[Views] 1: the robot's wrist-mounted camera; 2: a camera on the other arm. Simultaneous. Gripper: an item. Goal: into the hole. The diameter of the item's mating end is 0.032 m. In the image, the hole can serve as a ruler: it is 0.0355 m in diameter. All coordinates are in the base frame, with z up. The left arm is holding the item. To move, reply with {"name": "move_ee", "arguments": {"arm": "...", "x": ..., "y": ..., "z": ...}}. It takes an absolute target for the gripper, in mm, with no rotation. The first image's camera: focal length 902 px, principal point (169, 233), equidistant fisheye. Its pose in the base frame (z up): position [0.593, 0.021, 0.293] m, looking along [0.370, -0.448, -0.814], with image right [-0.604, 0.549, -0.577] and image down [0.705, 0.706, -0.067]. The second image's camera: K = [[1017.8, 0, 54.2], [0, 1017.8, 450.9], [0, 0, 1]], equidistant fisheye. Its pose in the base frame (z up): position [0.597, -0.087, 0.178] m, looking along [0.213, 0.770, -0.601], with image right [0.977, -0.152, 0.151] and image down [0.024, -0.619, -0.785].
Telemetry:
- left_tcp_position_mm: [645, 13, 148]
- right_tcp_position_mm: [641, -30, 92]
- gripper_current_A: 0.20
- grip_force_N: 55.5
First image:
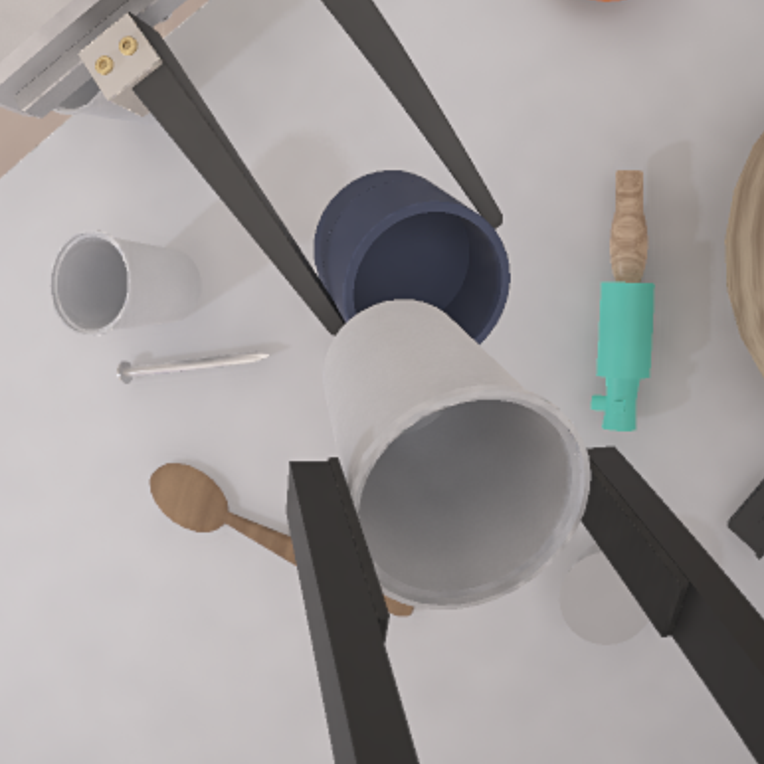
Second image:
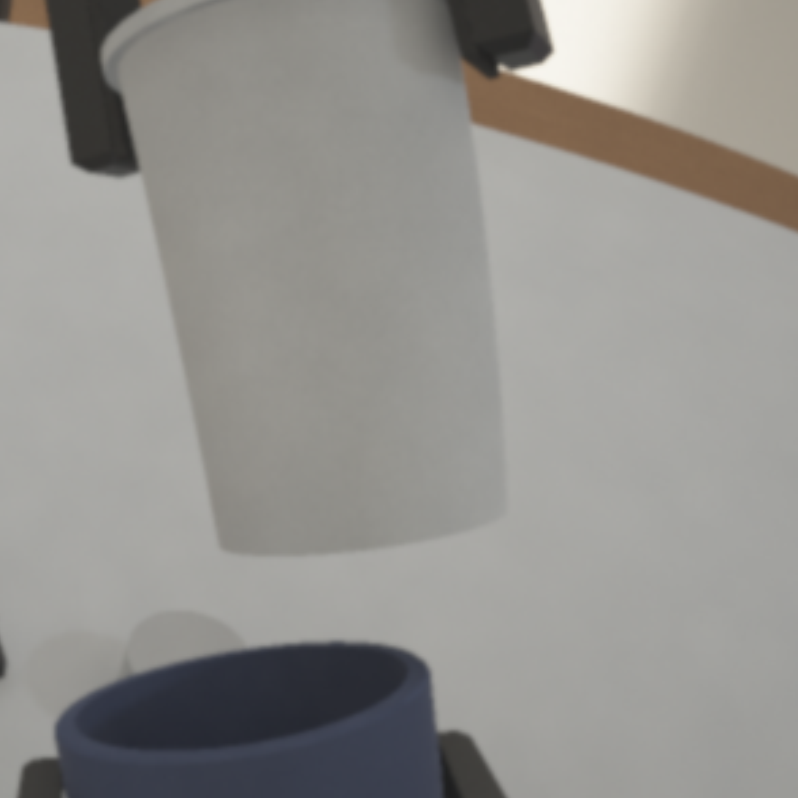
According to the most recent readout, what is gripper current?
0.20 A
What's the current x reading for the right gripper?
641
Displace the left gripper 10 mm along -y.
{"name": "move_ee", "arguments": {"arm": "left", "x": 645, "y": 3, "z": 148}}
